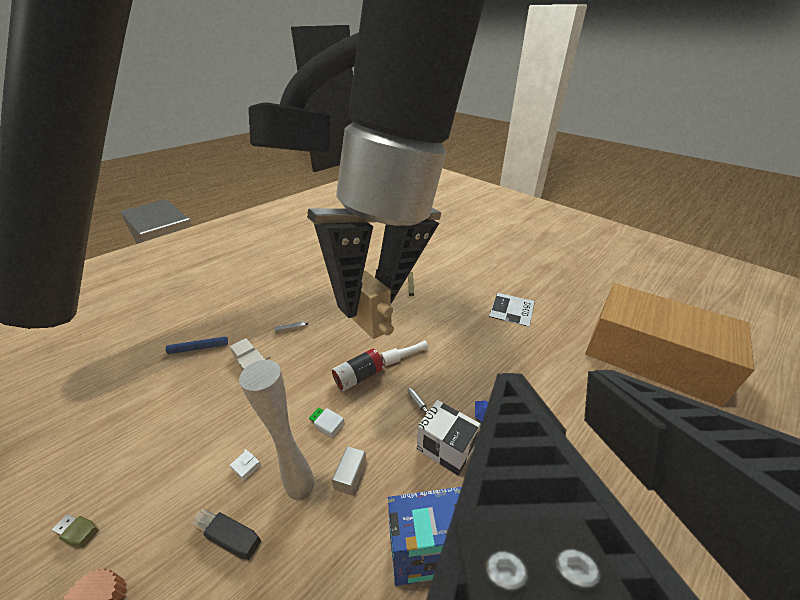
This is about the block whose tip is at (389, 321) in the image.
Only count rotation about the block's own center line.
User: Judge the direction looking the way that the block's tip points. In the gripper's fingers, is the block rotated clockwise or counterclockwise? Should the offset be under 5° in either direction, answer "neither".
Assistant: Clockwise
